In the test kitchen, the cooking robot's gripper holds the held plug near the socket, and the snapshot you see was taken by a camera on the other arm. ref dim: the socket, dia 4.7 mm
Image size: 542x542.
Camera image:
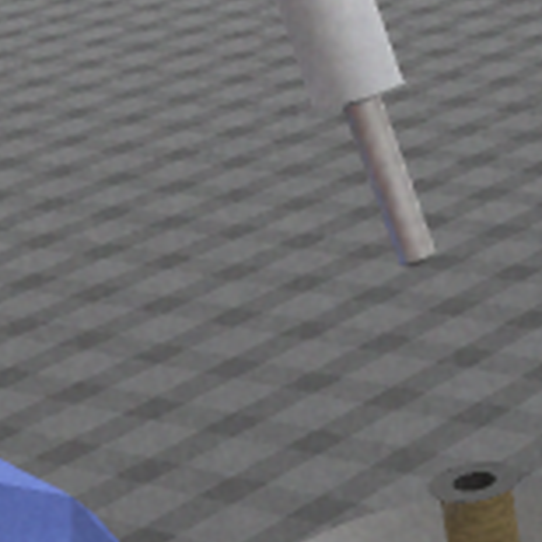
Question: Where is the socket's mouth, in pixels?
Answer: (474, 482)

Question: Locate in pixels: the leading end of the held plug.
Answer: (419, 263)

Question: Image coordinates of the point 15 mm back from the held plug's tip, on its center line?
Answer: (369, 124)

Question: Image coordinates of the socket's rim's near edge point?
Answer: (475, 491)

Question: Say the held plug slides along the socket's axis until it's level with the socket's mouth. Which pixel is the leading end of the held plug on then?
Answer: (455, 484)

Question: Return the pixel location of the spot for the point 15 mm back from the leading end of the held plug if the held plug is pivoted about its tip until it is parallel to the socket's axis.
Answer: (396, 123)

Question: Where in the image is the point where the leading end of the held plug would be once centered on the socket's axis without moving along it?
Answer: (439, 260)

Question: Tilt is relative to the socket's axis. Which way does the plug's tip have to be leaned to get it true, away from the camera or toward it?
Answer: Away

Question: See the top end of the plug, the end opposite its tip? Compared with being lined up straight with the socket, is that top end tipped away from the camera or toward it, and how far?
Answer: Away from the camera, 11 degrees.

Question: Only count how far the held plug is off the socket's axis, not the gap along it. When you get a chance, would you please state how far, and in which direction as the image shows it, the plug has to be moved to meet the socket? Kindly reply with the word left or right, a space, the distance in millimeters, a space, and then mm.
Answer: right 2.0 mm

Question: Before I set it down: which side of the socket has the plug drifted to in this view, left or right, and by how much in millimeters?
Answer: Left, 2.0 millimeters
